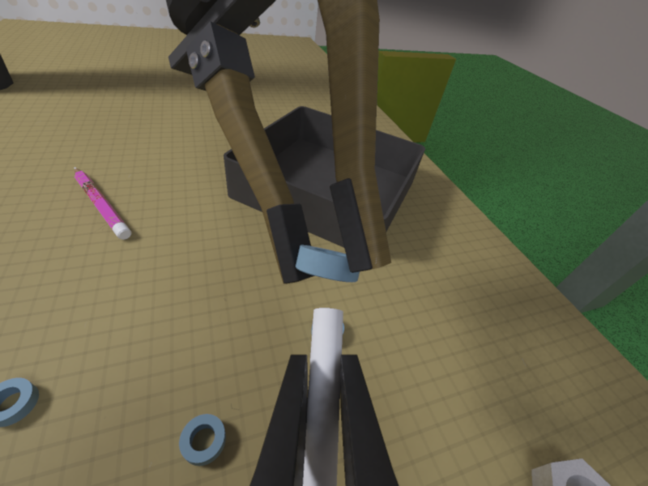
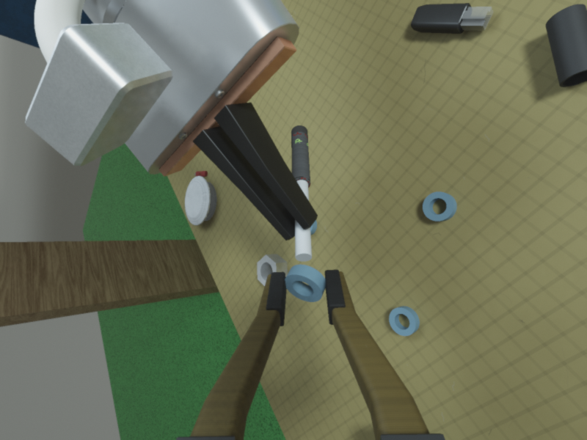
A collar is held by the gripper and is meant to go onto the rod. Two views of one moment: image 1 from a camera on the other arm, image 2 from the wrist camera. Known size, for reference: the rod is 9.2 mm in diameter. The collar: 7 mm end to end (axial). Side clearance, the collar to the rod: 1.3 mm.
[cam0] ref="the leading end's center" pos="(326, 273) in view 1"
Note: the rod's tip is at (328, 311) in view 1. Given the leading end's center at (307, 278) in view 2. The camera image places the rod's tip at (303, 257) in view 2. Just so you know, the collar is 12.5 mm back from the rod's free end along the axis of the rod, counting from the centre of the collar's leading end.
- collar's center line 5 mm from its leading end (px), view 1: (329, 259)
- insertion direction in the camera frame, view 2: [-0.01, -0.80, 0.60]
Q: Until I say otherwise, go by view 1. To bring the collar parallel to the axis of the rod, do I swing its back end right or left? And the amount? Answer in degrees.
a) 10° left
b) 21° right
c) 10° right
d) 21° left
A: a
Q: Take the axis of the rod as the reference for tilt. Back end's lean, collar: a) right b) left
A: a
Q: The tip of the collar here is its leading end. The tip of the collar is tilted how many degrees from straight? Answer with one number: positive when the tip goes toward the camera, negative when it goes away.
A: -25°
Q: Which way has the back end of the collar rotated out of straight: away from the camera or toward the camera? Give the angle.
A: Toward the camera, 25°
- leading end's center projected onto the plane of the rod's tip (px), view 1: (324, 311)
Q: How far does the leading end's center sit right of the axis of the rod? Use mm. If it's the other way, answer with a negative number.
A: -1
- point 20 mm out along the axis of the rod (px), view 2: (304, 291)
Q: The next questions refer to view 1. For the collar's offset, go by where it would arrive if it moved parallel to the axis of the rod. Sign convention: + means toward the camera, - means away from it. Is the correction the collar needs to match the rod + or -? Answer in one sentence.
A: The correction is +.
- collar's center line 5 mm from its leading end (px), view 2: (304, 285)
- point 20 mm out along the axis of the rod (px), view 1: (331, 251)
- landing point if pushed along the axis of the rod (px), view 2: (307, 257)
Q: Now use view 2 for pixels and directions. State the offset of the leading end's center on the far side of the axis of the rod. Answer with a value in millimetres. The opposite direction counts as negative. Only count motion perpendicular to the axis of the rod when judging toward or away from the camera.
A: 0
